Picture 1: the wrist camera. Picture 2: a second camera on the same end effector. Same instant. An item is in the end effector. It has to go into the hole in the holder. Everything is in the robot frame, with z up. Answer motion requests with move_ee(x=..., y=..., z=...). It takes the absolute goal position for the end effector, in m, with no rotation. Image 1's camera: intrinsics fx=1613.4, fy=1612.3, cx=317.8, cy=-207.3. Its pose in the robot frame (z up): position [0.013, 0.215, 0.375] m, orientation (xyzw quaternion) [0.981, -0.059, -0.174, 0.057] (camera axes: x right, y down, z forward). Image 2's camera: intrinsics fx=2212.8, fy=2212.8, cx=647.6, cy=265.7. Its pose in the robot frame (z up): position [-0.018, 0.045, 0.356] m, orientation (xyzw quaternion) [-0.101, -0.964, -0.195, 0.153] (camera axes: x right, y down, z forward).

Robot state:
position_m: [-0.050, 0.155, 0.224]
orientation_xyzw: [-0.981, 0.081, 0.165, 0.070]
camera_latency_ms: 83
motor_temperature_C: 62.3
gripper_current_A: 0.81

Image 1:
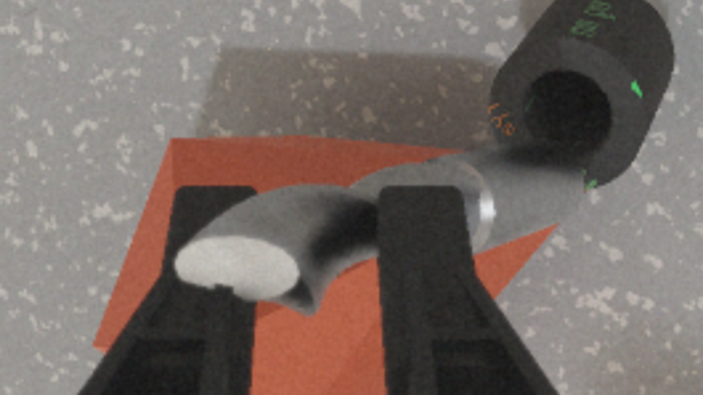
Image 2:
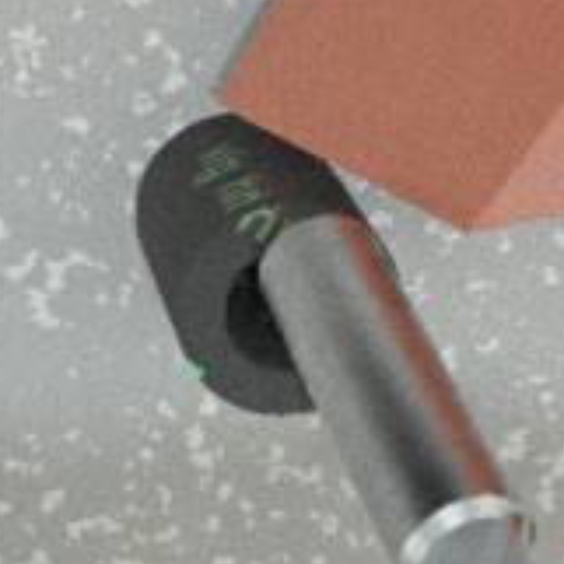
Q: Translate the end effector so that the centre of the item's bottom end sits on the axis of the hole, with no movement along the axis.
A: move_ee(x=-0.047, y=0.163, z=0.224)
